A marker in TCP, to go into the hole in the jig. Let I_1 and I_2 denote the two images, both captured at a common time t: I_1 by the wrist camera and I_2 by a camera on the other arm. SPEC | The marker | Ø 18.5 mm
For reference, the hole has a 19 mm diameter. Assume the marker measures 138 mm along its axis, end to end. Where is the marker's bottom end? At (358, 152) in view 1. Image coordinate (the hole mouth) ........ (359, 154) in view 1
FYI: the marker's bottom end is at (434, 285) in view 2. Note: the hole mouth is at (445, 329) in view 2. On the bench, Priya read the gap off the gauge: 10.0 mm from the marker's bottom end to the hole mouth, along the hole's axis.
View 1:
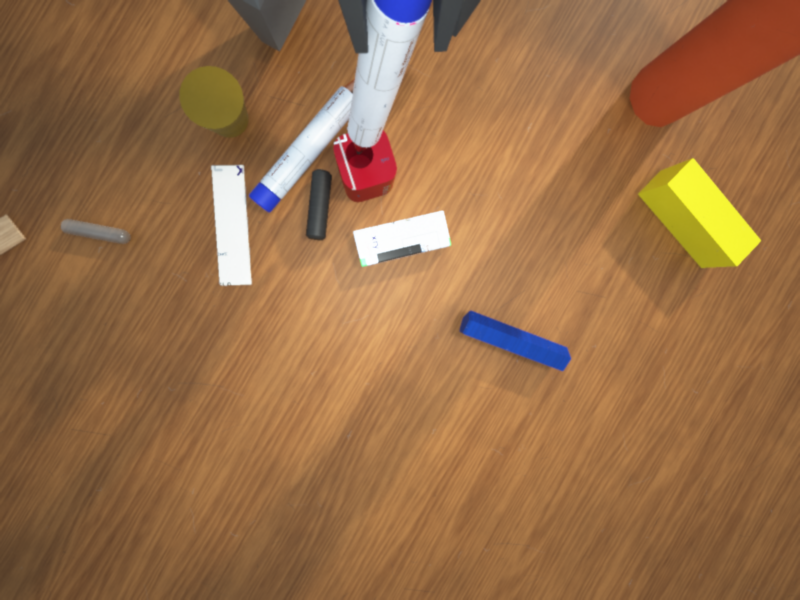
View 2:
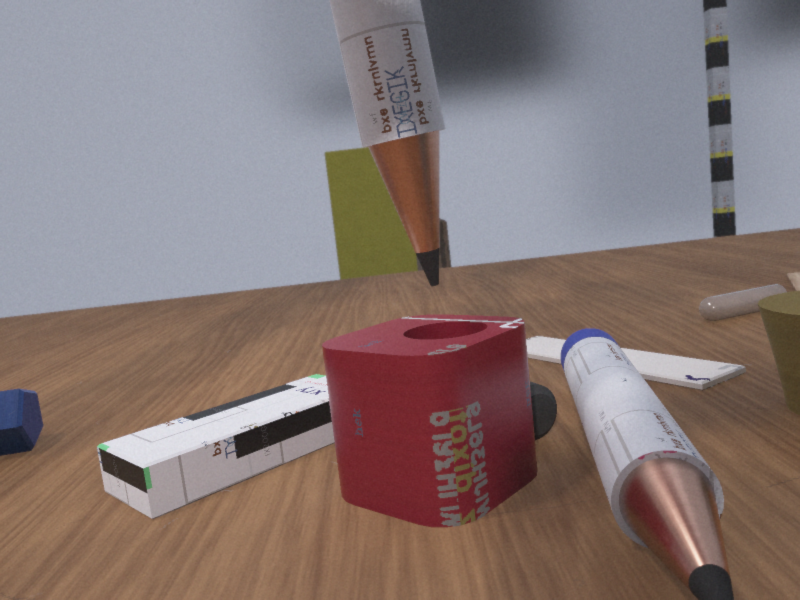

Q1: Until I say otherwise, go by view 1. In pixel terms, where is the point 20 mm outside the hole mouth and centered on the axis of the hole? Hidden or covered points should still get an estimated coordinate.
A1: (358, 142)
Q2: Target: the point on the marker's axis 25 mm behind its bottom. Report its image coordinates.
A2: (362, 136)
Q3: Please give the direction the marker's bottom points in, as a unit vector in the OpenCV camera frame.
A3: [-0.22, -0.05, 0.97]
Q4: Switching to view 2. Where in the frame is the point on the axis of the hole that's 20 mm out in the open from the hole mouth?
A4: (435, 241)
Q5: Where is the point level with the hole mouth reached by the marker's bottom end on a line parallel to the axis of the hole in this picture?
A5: (439, 328)
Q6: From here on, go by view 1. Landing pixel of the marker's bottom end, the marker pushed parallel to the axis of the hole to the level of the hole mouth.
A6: (358, 158)
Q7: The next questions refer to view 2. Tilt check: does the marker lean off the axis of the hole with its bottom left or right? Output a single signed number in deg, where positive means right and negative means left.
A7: 6
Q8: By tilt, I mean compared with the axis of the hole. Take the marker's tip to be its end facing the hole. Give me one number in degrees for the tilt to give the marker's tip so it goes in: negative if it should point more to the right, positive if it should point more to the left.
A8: +6°
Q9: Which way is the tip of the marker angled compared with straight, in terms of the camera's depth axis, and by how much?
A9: Away from the camera, 4°
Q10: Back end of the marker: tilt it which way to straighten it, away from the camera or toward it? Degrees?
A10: Away from the camera, 4°
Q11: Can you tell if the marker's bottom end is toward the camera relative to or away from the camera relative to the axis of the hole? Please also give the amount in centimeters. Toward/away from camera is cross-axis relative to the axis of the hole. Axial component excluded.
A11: 0.25 cm away
